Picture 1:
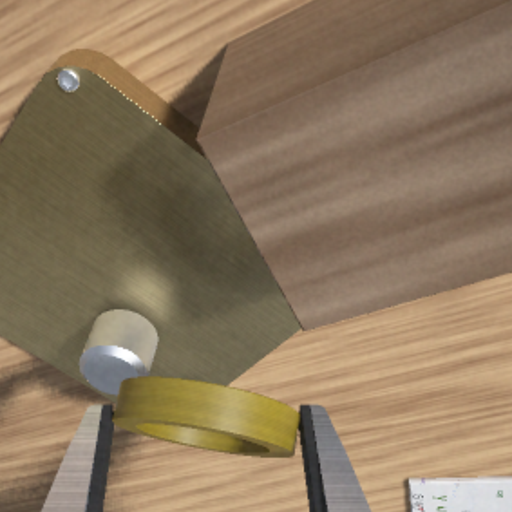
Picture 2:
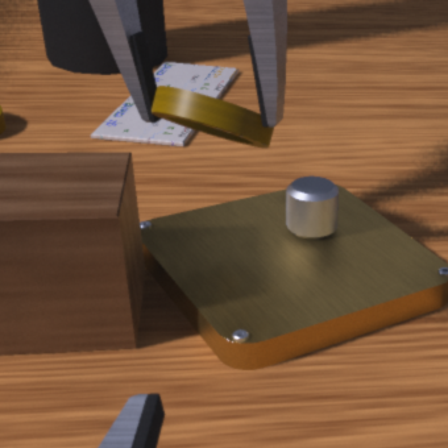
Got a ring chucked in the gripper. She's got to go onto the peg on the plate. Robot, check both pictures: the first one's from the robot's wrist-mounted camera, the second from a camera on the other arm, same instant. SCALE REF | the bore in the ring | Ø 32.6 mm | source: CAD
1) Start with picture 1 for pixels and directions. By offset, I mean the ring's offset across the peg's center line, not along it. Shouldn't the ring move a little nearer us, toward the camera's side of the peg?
No

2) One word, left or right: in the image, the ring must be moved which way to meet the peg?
left

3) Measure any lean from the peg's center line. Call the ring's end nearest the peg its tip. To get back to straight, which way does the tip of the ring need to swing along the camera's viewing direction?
Away from the camera

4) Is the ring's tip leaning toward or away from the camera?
It's leaning toward the camera.
